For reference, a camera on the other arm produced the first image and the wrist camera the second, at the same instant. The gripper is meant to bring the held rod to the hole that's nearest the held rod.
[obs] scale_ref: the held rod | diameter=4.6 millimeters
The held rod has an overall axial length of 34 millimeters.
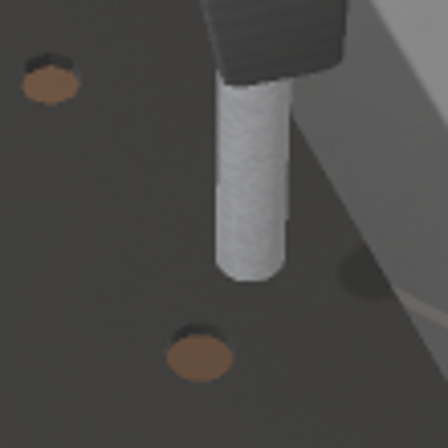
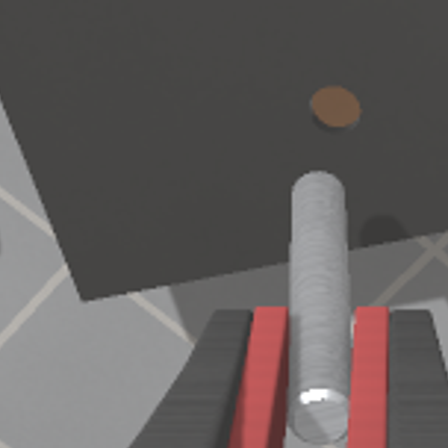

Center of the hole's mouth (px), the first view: (200, 351)
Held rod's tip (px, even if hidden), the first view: (250, 260)
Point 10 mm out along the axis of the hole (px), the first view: (203, 272)
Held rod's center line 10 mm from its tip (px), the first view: (252, 156)
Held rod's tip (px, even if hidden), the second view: (318, 192)
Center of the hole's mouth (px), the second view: (334, 110)
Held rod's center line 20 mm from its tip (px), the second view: (320, 314)
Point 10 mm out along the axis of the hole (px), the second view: (318, 157)
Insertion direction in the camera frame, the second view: [0.10, -0.41, 0.91]
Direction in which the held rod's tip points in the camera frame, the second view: [-0.05, -0.42, 0.91]
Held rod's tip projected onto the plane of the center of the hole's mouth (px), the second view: (335, 141)
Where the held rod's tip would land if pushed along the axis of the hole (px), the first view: (244, 345)
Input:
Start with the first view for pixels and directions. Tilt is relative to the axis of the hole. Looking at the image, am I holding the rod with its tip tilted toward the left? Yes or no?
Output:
No
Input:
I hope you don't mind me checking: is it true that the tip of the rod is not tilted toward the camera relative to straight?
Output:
No
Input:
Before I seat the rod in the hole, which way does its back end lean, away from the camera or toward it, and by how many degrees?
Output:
Away from the camera, by 9 degrees.
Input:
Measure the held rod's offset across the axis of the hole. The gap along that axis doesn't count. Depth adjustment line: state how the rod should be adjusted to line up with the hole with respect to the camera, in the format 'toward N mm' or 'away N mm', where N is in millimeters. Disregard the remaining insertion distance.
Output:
toward 0.7 mm
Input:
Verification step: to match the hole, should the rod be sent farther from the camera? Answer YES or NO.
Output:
NO
